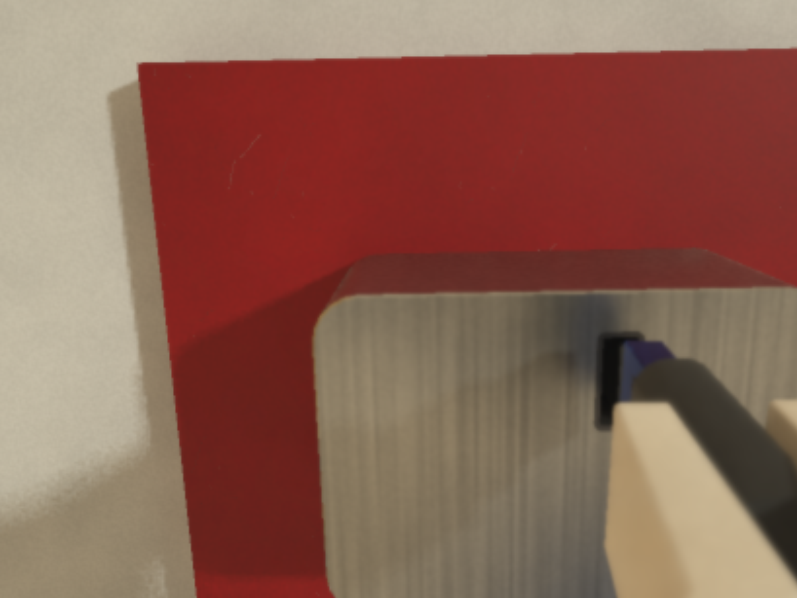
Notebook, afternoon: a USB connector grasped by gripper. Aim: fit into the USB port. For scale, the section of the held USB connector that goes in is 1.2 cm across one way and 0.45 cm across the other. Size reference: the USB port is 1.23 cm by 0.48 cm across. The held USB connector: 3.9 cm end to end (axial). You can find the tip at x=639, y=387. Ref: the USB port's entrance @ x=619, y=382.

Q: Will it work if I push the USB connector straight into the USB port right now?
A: No. Tilt the USB connector's tail end 5 degrees toward the top of the picture, pivoting on its tip. Move the USB connector 2 mm toward the bottom of the picture. Then guide it straight in.
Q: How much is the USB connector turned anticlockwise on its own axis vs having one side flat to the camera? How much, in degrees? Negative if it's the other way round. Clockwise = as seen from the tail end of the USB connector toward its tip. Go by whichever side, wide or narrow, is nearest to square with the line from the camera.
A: -34
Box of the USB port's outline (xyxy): [599, 336, 639, 426]
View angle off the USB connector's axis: 26 degrees
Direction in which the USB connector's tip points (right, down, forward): [0.00, -0.36, 0.93]
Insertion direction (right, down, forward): [0.01, -0.28, 0.96]
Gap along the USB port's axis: 10 mm
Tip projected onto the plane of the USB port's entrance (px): x=621, y=365
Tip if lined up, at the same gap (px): x=636, y=405
